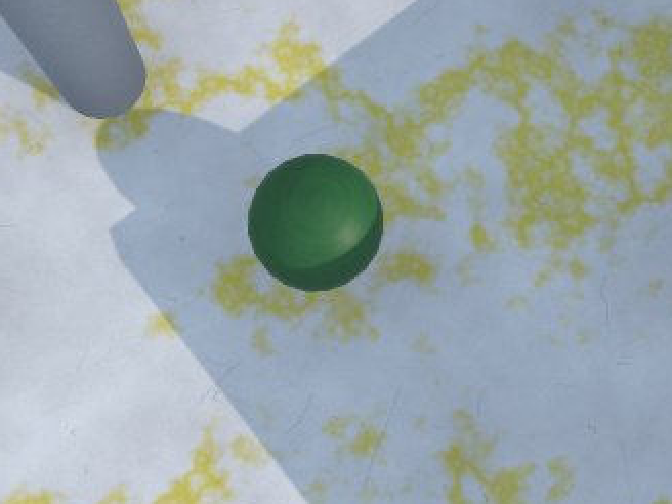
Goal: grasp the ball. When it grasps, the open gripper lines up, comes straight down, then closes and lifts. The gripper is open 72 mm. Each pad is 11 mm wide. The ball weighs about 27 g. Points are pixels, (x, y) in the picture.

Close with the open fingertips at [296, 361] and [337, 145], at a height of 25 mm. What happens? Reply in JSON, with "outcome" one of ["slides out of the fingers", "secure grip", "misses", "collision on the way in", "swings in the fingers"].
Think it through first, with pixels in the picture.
Way in: clear.
The fingers overlap it by 19 mm from their tips.
Width at the pads: 43 mm
Once gripped, the pads press on it about 10° from head-on.
Weight: about 27 g
Center of mass: [315, 224], 2 mm horizontally from the middle of where it's gripped
The pads can hold that.
Answer: {"outcome": "secure grip"}
